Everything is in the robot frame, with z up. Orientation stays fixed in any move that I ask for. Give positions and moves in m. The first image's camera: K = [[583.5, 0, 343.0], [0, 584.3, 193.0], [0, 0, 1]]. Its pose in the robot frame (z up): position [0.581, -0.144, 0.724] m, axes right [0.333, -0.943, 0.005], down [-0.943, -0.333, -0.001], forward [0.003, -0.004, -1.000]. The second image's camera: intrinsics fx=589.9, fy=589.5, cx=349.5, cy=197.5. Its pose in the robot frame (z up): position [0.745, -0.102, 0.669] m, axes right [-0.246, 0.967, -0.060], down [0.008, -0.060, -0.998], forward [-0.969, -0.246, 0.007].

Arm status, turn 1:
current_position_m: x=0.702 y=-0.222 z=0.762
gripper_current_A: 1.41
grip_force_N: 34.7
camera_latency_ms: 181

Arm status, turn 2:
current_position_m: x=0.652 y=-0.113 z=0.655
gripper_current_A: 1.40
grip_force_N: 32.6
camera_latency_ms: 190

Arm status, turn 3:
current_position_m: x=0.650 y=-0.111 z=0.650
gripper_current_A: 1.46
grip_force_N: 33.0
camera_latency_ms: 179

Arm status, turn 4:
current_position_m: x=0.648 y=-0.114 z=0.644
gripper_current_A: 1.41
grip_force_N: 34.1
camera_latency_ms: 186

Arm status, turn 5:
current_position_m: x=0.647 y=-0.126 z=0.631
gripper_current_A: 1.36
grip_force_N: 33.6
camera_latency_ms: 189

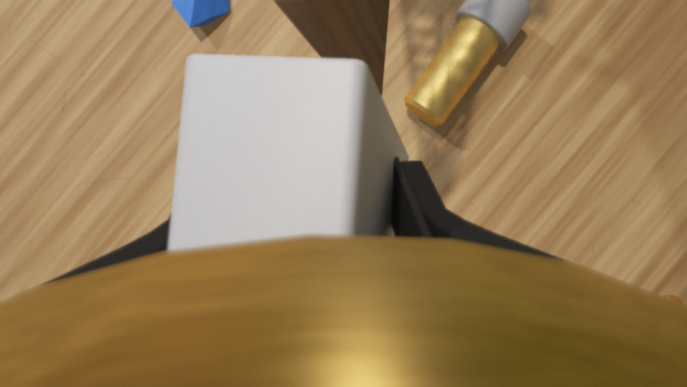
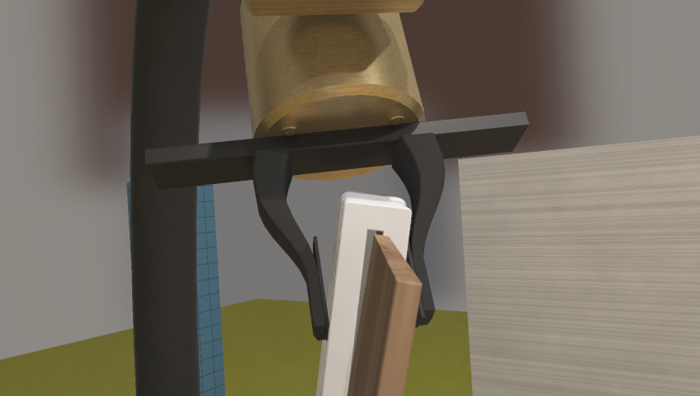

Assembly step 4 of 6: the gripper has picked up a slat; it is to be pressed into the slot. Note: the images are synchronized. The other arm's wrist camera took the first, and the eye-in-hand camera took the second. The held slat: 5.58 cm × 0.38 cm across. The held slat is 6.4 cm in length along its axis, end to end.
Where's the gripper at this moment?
x=0.647 y=-0.126 z=0.631

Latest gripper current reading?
1.36 A

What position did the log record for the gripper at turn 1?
x=0.702 y=-0.222 z=0.762

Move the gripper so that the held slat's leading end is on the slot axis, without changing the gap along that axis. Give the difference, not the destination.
x=0.000 y=0.000 z=0.000
